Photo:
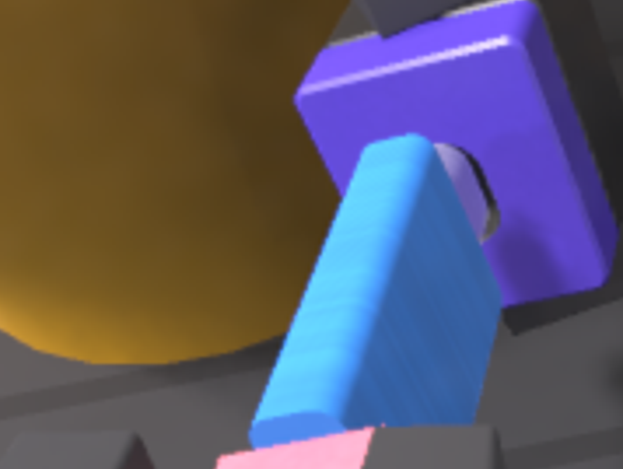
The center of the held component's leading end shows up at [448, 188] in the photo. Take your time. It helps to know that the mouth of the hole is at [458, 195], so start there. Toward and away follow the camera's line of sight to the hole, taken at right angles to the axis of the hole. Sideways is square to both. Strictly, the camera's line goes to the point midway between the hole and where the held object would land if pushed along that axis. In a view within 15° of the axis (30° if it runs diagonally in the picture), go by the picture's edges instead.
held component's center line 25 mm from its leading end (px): [381, 401]
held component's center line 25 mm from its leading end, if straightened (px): [371, 390]
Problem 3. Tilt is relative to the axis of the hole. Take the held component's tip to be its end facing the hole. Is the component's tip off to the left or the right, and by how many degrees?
The left, 1.9°
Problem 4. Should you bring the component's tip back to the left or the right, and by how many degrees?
The right, 1.9°
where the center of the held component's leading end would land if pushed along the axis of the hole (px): [461, 156]
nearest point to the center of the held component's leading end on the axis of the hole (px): [445, 228]
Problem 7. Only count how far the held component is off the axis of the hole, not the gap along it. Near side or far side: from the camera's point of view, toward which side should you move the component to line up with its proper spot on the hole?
Far side
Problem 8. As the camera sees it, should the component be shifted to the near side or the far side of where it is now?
the far side
